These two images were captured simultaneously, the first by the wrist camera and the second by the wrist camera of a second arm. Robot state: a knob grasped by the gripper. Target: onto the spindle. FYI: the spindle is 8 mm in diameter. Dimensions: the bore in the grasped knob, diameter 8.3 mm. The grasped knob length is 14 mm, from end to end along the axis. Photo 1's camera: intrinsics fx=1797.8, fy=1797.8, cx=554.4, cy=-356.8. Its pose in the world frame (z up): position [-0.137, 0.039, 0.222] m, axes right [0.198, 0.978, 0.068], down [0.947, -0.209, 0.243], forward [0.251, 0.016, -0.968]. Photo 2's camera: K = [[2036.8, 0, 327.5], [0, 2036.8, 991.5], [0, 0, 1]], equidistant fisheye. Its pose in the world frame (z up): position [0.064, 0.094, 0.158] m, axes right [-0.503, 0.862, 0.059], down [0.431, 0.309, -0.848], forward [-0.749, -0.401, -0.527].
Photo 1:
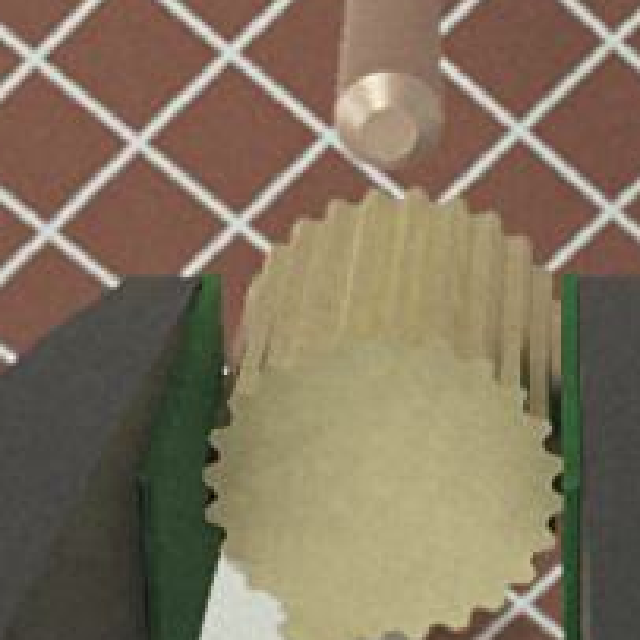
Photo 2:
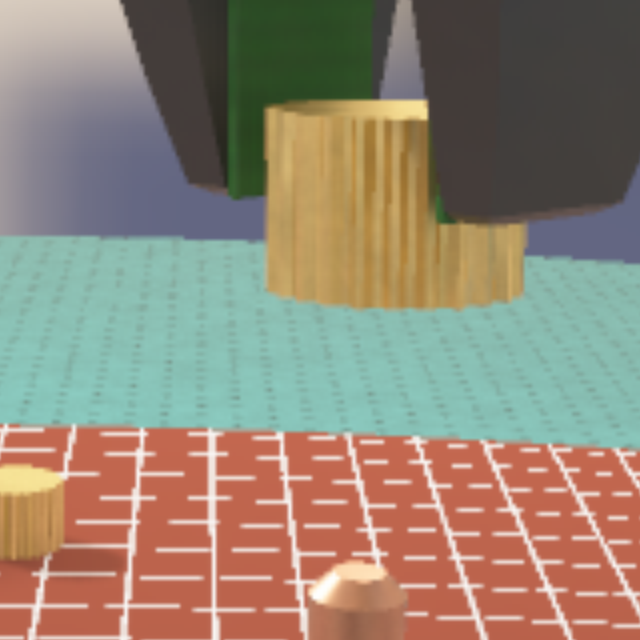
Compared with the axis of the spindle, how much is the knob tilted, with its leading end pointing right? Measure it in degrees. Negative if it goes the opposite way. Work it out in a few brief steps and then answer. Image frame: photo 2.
Leading end at [394, 288]
10 mm back along its center line: [396, 159]
If it were straight, that would be at [403, 160]
The difference has a component of 7.1 px left
At about 13.49 px/mm, that's 7.1 / 13.49 = 0.5 mm
Its back end leans asin(0.5 / 10) = 3° that way, so its leading end points right
So: 3
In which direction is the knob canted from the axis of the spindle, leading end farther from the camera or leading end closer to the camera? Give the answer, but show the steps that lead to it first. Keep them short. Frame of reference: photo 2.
Leading end at [394, 288]
10 mm back along its center line: [396, 159]
If it were straight, that would be at [403, 160]
The difference has a component of 0.8 px farther from the camera
At about 1.9 px/mm, that's 0.8 / 1.9 = 0.4 mm
Its back end leans asin(0.4 / 10) = 2° that way, so its leading end points closer to the camera
So: Closer
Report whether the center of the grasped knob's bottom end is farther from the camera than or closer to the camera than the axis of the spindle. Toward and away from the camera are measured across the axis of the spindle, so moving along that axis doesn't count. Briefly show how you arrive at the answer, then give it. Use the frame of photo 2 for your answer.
Photo 2: leading end at [394, 288], spindle at [359, 571]
Photo 1: leading end at [404, 330], spindle at [388, 133]
Let g be the gap along the axis, d the offset away from photo 2's camera, and s the offset to the right in photo 2
s ≈ 1.1 mm
In photo 2 it looks 21.9 mm out along the axis: 0.94 g + 0.34 d = 21.9
In photo 1 it looks 11.5 mm out along the axis: 0.49 g - 0.64 d - 0.59 s = 11.5
Solving: g = 23.6 mm, d = -0.9 mm
So: Closer
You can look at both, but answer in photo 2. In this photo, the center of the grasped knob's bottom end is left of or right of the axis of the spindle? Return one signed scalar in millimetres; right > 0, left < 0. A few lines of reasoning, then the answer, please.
Leading end at [394, 288], spindle at [359, 571]
Gap along the axis ≈ 23.6 mm
Pushed straight on, it lands at [373, 577]
Its miss has a component of 14.2 px right
Scale that way ≈ 12.52 px/mm
Offset = 14.2 / 12.52 = 1.1 mm
So: 1.1
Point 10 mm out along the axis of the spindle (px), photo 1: [385, 208]
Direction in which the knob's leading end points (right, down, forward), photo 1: [0.00, -0.24, 0.97]
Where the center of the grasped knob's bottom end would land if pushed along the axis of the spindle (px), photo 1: [409, 133]
